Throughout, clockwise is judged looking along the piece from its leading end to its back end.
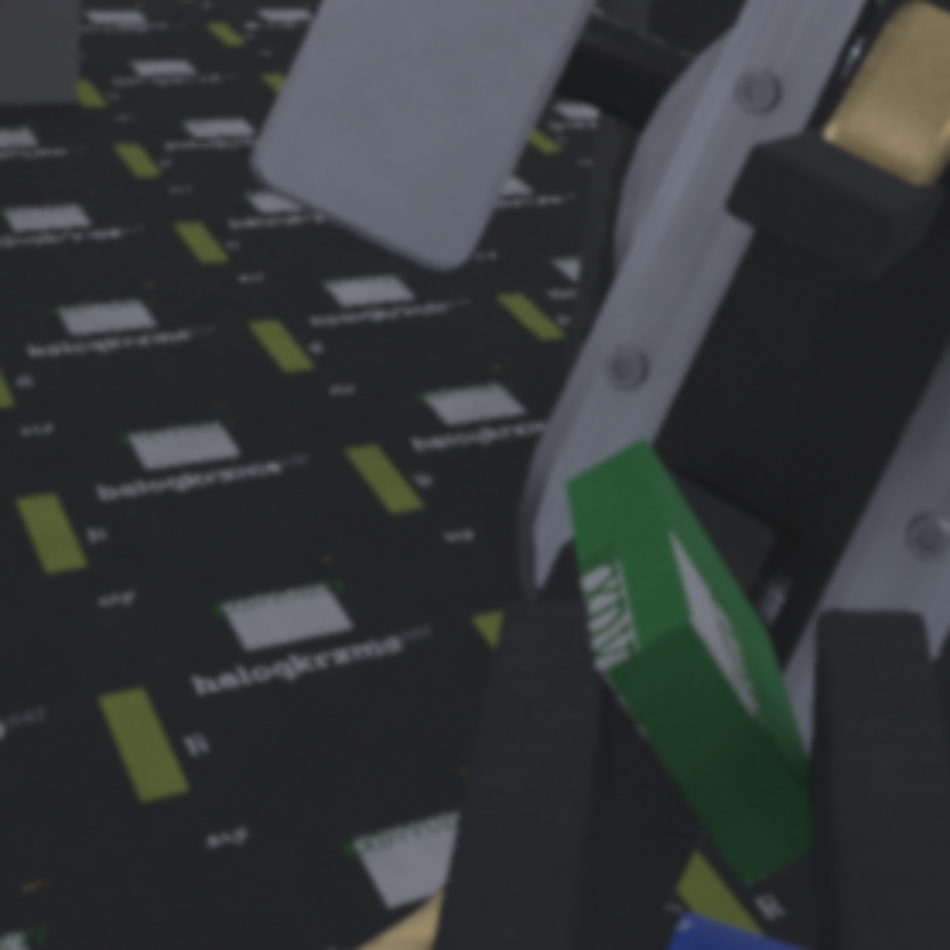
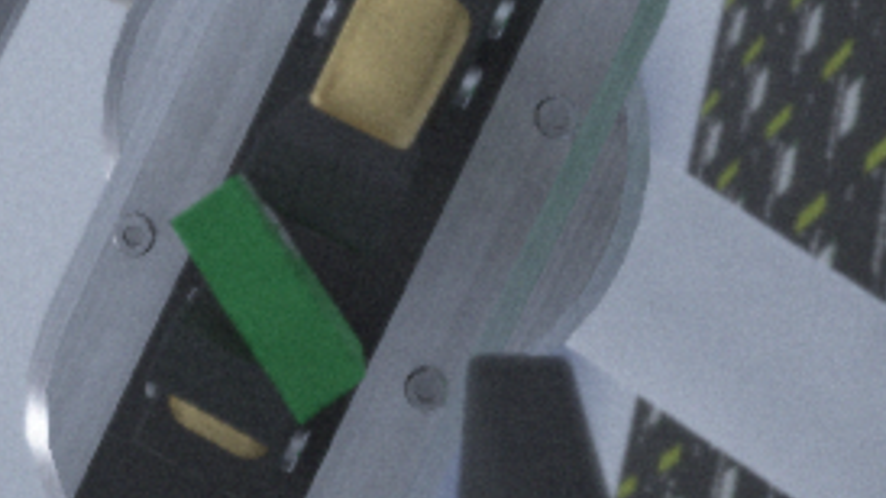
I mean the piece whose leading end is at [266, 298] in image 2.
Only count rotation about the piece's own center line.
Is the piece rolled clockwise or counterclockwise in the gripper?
Clockwise
